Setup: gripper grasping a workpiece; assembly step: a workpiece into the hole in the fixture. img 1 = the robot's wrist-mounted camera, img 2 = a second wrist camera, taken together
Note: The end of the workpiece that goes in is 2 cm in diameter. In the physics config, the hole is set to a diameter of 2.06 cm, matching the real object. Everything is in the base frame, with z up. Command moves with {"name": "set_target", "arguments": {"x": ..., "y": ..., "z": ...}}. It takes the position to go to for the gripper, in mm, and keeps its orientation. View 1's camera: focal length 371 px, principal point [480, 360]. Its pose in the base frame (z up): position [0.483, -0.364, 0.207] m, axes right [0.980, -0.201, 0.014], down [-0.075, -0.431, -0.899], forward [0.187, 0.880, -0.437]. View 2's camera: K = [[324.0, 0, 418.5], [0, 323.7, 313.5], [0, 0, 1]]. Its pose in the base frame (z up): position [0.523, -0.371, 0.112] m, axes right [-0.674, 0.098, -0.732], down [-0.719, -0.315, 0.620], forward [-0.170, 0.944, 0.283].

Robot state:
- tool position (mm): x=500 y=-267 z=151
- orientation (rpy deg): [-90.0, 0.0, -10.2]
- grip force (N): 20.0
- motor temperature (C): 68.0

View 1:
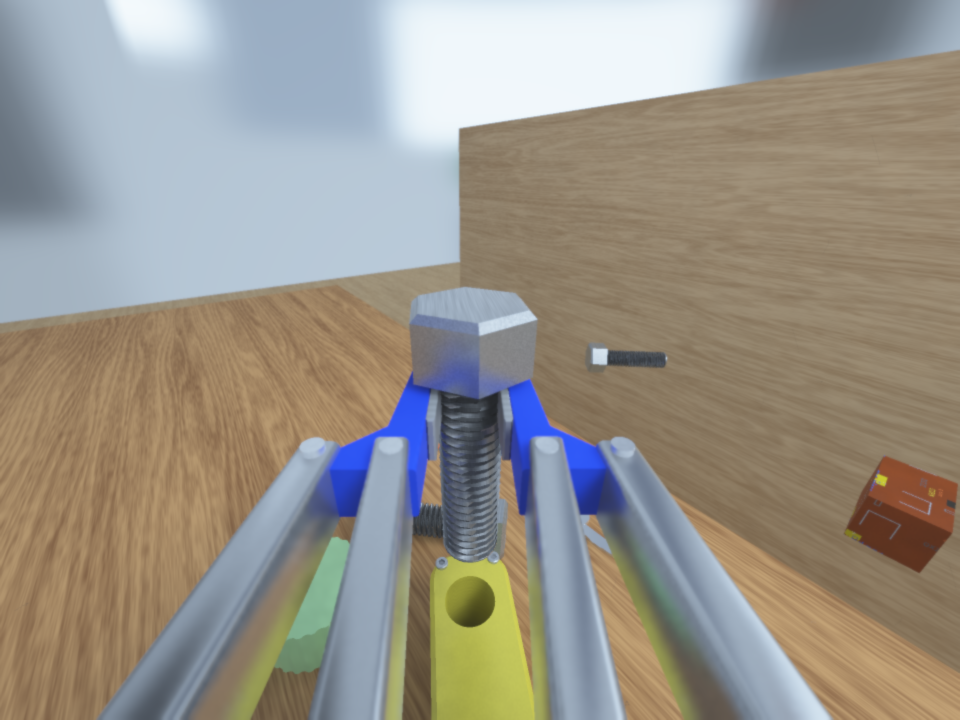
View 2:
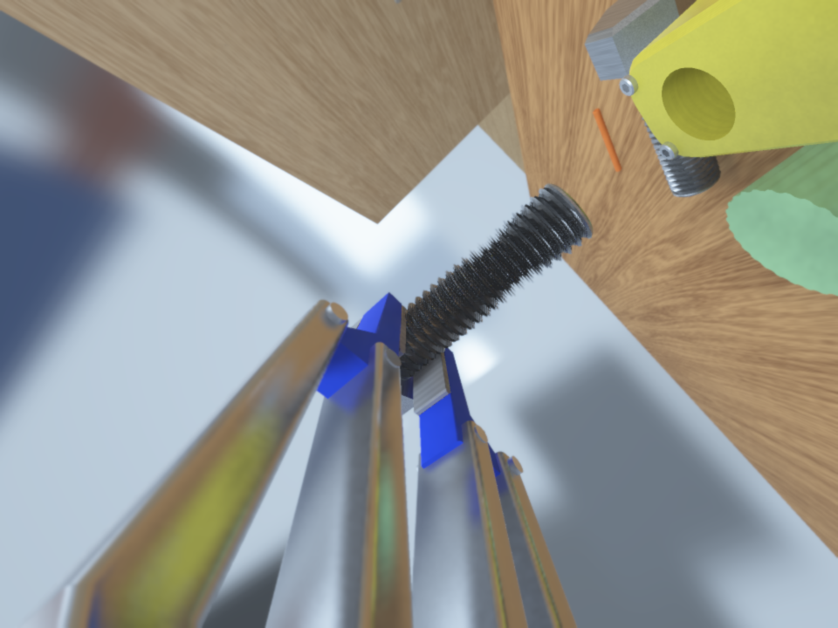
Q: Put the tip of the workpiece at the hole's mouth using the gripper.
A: {"name": "set_target", "arguments": {"x": 500, "y": -267, "z": 115}}

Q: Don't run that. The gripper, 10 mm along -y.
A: {"name": "set_target", "arguments": {"x": 500, "y": -277, "z": 151}}
